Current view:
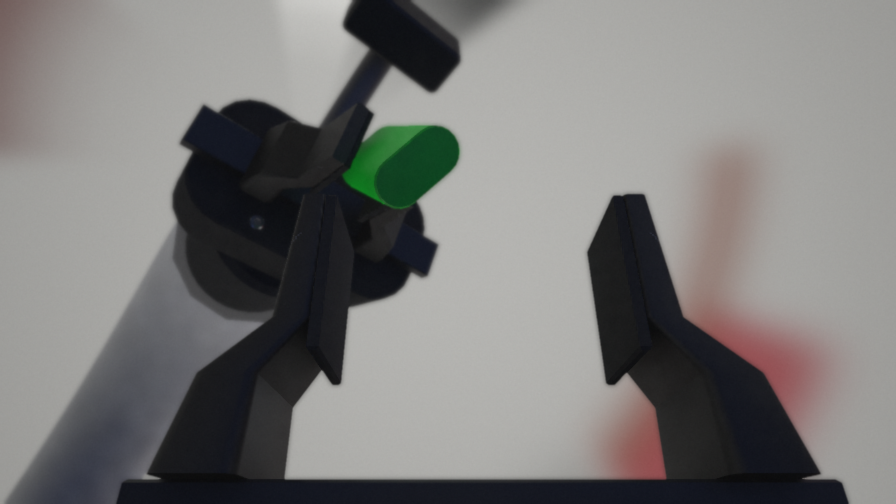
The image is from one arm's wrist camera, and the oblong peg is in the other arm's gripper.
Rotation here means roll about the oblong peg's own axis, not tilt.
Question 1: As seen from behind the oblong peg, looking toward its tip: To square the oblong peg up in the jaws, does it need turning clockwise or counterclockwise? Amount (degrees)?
19° clockwise
